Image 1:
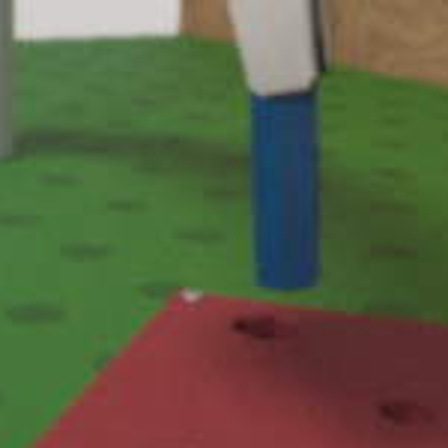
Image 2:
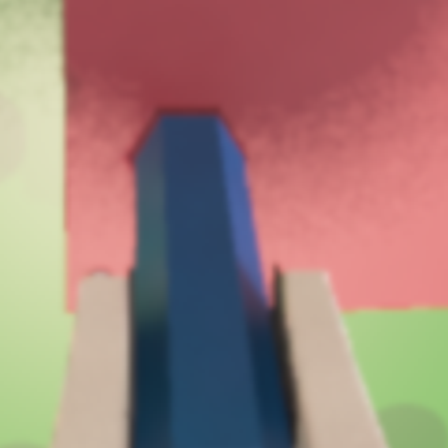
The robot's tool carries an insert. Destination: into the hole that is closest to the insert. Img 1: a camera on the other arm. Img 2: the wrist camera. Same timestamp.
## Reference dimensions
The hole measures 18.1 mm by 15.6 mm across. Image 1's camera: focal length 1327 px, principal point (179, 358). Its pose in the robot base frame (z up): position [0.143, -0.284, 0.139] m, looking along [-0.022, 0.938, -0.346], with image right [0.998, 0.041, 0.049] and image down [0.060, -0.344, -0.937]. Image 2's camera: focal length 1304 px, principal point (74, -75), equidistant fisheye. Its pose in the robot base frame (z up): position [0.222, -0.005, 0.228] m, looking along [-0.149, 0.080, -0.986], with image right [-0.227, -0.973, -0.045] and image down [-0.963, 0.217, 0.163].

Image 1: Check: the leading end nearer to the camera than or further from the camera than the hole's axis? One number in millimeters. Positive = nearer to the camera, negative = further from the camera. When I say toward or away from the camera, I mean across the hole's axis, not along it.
0.7

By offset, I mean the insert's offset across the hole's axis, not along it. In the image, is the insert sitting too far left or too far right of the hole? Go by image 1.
Right

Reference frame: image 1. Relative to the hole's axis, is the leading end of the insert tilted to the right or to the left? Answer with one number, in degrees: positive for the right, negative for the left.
5.6

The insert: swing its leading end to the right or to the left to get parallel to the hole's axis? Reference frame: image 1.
left
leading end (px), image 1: (288, 283)
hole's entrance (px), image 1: (267, 326)
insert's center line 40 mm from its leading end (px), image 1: (284, 103)
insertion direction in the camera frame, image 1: [-0.05, 0.94, 0.35]
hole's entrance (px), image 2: (185, 158)
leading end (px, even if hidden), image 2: (189, 157)
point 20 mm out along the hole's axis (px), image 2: (190, 207)
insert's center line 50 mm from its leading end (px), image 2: (204, 354)
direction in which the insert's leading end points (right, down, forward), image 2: [0.05, -0.26, 0.96]
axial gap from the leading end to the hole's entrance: 10.7 mm
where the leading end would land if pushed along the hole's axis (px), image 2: (186, 133)
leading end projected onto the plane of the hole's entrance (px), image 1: (284, 328)
